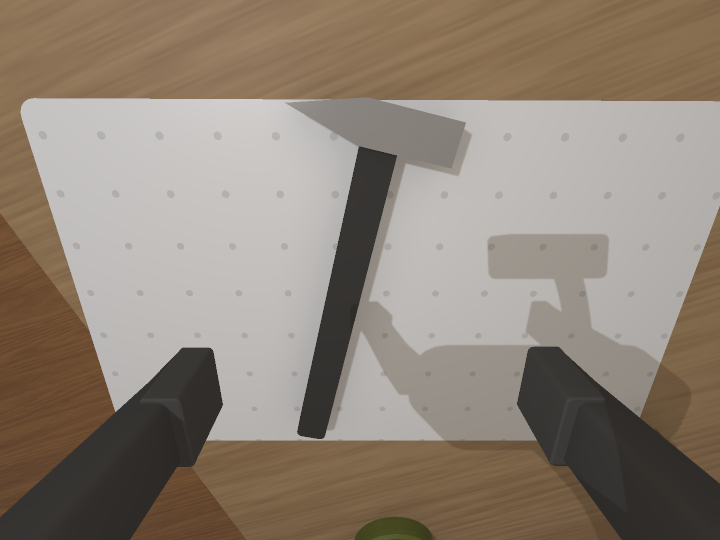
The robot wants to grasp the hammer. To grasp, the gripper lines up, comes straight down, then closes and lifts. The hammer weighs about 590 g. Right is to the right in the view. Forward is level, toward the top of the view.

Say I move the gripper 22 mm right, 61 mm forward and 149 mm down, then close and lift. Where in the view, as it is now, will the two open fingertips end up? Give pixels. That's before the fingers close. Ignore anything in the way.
(319, 155) and (476, 155)

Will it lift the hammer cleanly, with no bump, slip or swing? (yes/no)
yes
